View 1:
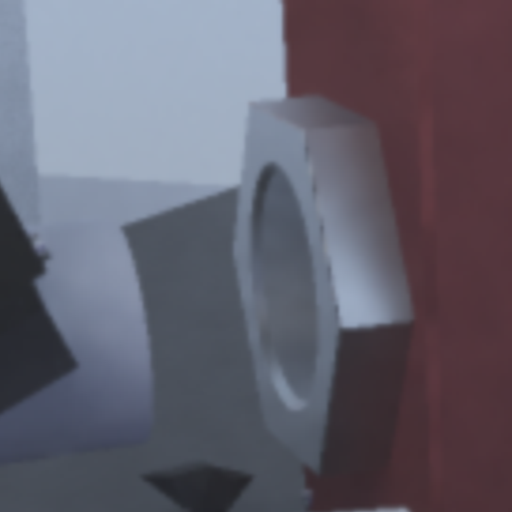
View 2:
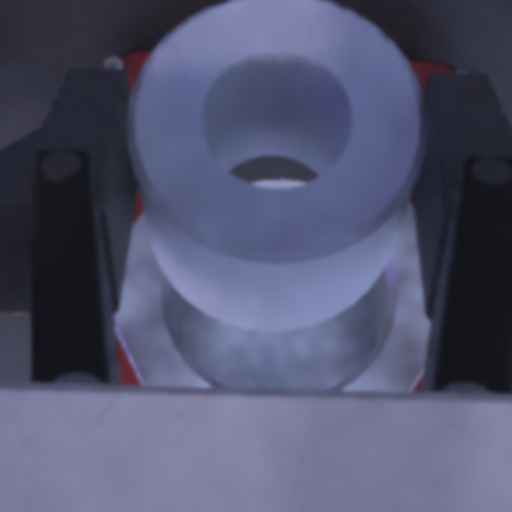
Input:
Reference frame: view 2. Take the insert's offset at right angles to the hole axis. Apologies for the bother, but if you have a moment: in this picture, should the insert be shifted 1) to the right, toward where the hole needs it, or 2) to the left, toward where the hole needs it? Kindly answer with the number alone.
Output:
1
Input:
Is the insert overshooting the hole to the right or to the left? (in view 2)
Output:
left
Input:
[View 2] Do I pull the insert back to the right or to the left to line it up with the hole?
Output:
right
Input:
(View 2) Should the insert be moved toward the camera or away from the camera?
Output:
toward the camera
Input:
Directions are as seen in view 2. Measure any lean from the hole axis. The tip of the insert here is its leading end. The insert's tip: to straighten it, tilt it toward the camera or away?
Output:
Away, by 2°.
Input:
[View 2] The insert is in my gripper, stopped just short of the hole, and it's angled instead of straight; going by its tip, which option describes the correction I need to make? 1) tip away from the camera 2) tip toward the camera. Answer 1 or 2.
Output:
1
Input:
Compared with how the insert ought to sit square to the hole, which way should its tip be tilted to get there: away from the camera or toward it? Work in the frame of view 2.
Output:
Away from the camera
